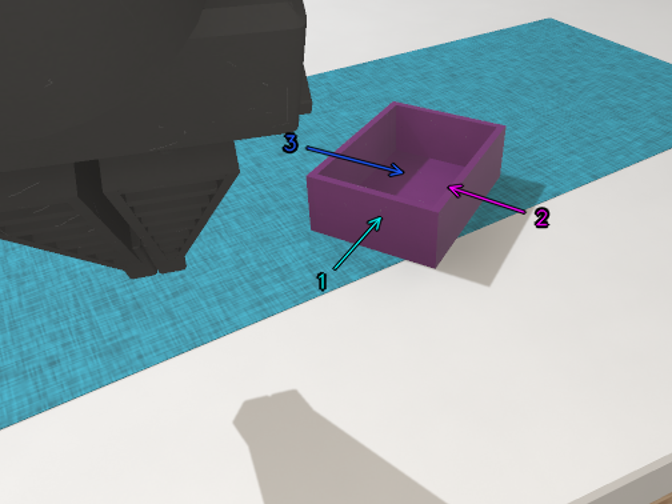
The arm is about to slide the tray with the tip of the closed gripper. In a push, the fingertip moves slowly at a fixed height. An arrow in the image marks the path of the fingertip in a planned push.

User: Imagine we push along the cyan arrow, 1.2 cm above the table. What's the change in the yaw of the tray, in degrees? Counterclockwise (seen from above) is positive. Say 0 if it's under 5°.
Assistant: 0
